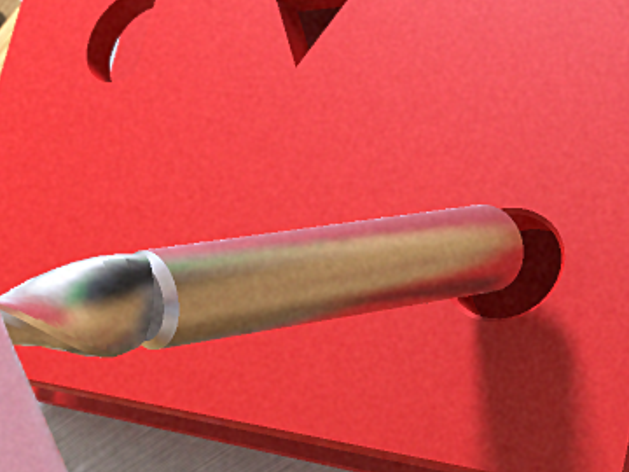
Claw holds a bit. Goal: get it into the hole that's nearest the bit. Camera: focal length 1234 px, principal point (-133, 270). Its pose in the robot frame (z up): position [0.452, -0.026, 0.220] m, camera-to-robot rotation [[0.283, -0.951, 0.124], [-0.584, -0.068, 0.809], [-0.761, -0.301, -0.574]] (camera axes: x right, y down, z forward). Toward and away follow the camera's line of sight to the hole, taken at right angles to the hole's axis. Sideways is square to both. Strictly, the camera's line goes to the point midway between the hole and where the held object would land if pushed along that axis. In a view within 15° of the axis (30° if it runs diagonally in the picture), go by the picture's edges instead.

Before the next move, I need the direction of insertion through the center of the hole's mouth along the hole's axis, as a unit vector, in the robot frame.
[0.00, 0.00, -1.00]
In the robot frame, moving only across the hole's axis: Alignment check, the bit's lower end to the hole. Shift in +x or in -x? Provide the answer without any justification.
-x
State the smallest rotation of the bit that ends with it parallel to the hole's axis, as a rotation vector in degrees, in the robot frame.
[13, 25, 0]
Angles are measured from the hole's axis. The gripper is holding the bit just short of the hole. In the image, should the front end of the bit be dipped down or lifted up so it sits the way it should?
down
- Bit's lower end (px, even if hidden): (491, 247)
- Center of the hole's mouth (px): (501, 264)
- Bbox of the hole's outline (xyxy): [447, 212, 559, 317]
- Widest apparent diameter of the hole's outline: 117 px
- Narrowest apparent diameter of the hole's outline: 99 px
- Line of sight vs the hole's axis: 31 deg
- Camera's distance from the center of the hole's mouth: 17.5 cm
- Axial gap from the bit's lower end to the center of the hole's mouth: 0.0039 m
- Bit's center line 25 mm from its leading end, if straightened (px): (387, 178)
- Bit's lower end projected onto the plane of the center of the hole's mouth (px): (505, 256)
